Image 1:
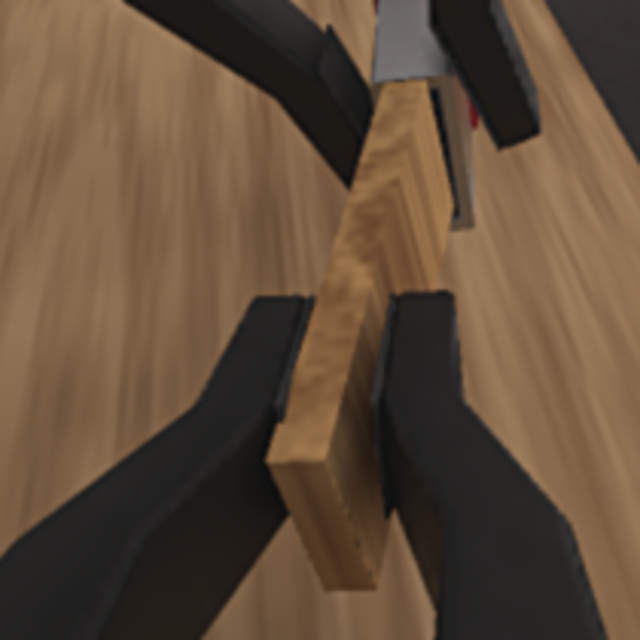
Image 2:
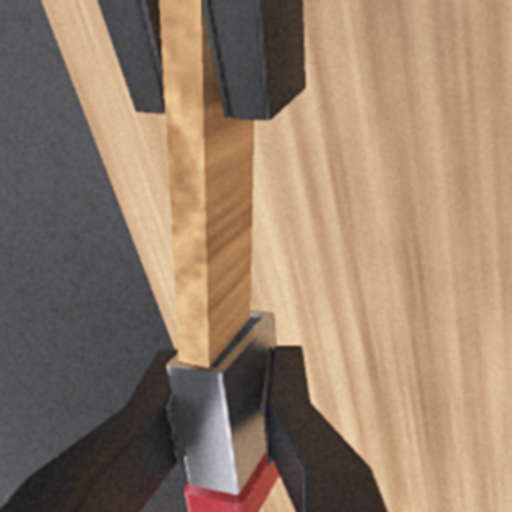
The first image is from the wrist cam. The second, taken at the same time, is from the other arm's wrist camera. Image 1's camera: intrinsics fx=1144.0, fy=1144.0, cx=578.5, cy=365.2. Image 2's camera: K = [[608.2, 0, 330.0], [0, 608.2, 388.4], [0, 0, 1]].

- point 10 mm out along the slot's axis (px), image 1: [424, 192]
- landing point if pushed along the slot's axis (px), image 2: [218, 344]
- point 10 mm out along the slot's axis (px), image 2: [219, 298]
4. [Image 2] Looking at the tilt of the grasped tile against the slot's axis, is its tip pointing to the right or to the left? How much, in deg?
6° left
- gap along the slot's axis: 1.7 mm
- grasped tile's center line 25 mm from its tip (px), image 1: [398, 235]
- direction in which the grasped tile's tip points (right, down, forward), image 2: [-0.09, 0.82, 0.56]
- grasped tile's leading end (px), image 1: [420, 145]
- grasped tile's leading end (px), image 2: [217, 338]
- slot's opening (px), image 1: [425, 159]
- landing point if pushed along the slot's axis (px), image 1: [420, 140]
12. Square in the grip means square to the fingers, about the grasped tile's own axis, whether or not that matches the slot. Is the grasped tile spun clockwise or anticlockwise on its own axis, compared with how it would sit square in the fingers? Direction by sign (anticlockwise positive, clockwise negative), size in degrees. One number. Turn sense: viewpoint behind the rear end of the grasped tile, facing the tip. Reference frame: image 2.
7
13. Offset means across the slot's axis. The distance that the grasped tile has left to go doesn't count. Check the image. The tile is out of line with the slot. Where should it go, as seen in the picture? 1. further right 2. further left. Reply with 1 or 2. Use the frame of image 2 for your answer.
1
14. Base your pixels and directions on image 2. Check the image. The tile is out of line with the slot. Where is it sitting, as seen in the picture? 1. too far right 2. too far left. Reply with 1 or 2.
2
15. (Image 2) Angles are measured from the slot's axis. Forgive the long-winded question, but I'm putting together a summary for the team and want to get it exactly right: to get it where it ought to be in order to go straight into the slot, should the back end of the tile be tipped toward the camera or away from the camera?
Away
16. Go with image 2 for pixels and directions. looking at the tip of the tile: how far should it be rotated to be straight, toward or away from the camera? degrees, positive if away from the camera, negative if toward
-3°
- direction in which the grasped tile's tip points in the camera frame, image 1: [0.04, -0.69, 0.72]
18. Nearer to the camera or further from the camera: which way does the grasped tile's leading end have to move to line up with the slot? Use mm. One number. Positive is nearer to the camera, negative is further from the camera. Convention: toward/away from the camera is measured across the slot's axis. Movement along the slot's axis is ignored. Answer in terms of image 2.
-3.5
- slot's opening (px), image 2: [224, 337]
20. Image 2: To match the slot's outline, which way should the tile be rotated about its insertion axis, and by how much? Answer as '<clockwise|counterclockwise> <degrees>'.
clockwise 3
